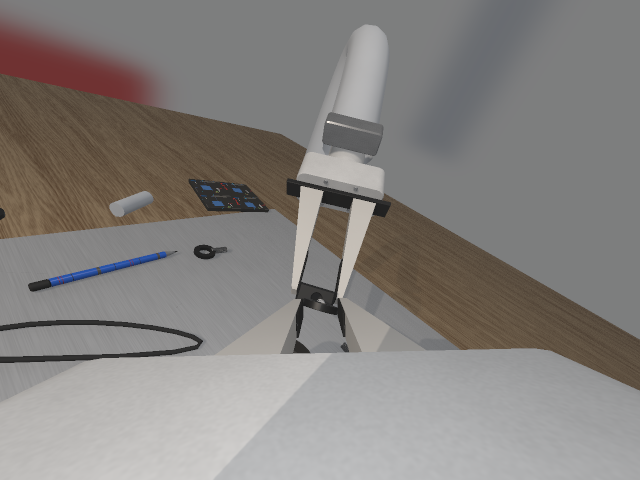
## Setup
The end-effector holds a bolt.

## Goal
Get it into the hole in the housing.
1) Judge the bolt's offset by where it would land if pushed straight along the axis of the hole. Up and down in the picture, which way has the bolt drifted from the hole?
Down
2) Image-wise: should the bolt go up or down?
Up
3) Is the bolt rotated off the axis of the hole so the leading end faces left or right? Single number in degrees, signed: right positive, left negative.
0.0
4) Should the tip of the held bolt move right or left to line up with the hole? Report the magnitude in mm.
left, 3.3 mm
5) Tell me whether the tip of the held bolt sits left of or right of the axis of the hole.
right
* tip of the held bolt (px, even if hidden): [320, 304]
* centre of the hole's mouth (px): [316, 298]
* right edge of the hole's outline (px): [321, 298]
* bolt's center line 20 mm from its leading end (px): [320, 305]
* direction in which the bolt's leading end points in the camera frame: [-0.01, 0.16, 0.99]
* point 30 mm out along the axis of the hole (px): [315, 299]
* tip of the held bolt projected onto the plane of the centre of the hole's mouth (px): [320, 303]
